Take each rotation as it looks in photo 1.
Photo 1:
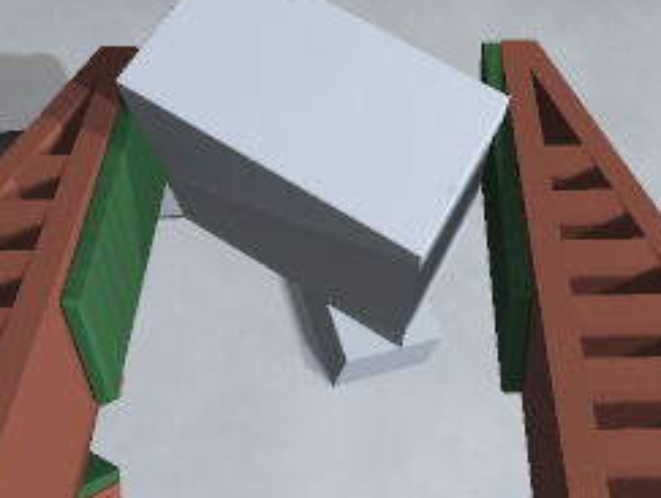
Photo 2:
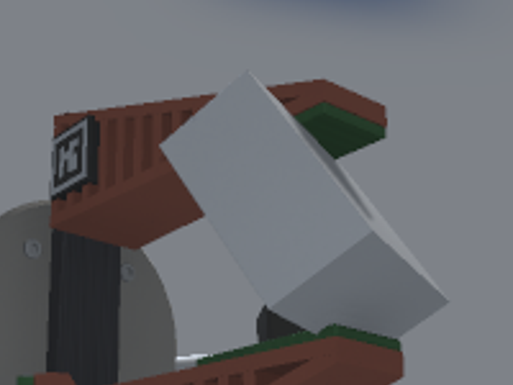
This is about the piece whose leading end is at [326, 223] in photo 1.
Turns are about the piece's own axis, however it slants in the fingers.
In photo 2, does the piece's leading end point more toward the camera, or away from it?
toward
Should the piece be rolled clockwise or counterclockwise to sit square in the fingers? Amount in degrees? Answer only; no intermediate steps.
30 degrees counterclockwise
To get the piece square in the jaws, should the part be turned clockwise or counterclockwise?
counterclockwise
